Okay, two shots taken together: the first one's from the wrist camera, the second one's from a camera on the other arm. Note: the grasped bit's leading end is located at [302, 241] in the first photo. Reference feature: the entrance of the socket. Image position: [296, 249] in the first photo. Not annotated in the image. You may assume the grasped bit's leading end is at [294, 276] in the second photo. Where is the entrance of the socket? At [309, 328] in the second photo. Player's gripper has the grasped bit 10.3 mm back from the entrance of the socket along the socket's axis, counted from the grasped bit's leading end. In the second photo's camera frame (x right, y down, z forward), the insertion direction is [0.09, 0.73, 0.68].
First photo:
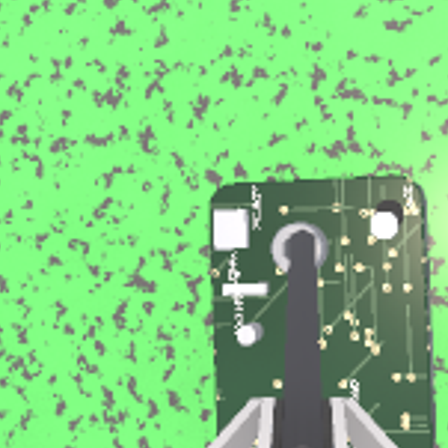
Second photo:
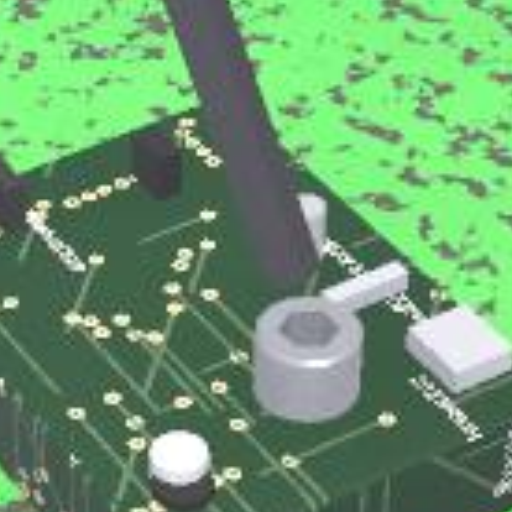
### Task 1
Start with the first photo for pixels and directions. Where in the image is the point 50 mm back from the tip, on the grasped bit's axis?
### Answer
[302, 348]
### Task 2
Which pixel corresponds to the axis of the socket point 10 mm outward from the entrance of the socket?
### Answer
[287, 250]
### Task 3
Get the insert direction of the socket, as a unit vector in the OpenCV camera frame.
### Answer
[0.19, 0.01, 0.98]
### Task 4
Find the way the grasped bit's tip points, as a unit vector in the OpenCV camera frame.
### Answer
[0.00, -0.32, 0.95]
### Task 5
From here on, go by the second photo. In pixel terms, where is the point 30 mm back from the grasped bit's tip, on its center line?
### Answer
[205, 28]
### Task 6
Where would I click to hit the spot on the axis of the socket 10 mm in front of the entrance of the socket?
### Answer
[312, 257]
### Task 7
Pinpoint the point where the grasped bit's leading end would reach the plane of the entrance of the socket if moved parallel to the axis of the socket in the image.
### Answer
[291, 349]
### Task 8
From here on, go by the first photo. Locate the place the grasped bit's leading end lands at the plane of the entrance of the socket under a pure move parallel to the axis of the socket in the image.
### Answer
[311, 240]
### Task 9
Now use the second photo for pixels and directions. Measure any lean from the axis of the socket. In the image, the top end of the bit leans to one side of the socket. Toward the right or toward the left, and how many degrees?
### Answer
Toward the left, 19°
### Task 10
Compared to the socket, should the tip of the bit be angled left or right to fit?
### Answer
Left.
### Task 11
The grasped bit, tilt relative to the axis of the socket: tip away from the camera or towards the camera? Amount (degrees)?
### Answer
towards, 10 degrees
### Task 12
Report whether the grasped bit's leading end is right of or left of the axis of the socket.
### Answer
left
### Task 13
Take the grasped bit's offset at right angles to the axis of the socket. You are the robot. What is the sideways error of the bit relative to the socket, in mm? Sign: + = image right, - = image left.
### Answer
-1.8 mm
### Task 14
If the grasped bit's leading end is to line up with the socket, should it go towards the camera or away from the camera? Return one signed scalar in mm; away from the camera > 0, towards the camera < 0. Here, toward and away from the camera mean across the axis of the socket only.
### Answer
3.6
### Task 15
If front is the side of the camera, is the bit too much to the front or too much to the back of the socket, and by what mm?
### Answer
Too much to the front, 3.6 mm.
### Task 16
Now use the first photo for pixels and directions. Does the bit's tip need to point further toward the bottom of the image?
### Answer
Yes
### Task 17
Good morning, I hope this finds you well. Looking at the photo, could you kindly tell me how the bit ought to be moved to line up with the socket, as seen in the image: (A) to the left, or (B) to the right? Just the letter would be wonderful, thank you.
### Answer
A
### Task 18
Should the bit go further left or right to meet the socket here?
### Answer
left
